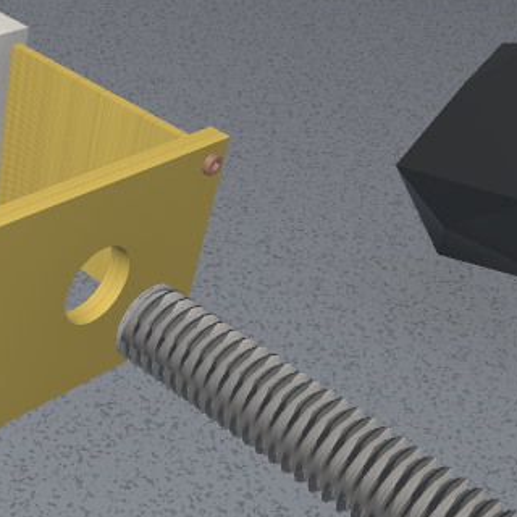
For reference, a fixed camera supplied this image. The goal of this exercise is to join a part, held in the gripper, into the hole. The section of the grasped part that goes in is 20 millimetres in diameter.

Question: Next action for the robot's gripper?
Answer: It's lined up and straight, so slide it straight in.
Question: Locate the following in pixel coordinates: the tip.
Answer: [143, 319]
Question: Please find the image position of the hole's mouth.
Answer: [97, 286]
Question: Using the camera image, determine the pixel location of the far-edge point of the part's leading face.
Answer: [158, 329]
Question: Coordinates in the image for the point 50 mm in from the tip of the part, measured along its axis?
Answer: [320, 440]
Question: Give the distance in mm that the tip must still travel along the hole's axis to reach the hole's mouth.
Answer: 15 mm
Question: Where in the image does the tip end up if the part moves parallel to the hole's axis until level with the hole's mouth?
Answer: [96, 286]
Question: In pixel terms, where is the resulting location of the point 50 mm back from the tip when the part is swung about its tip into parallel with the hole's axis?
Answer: [320, 440]
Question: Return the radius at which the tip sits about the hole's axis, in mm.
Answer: 0 mm
